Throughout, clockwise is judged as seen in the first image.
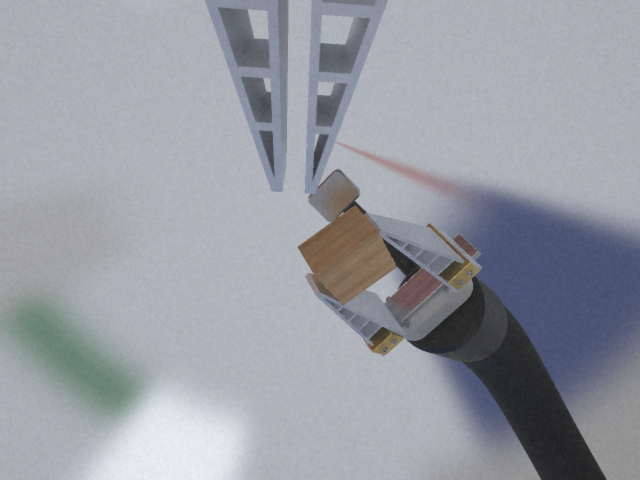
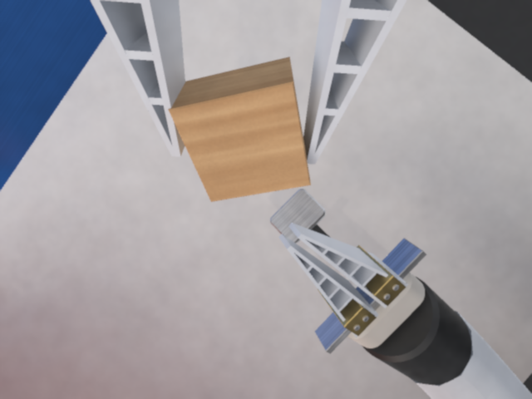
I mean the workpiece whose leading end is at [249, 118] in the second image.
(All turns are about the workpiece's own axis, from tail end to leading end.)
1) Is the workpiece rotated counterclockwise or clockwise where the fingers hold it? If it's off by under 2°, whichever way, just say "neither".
clockwise
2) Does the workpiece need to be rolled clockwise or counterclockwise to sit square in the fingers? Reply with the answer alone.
counterclockwise
